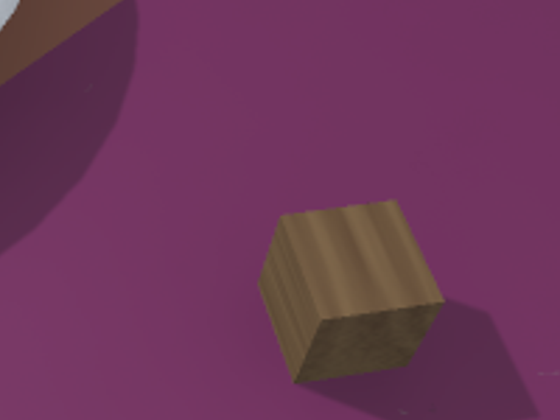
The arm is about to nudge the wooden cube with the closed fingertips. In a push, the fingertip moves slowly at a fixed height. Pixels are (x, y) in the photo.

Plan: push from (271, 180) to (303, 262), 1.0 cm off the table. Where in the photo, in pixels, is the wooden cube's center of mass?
(344, 292)

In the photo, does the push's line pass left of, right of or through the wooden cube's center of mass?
Left of it

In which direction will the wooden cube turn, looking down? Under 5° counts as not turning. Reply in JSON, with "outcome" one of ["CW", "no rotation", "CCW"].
{"outcome": "CCW"}
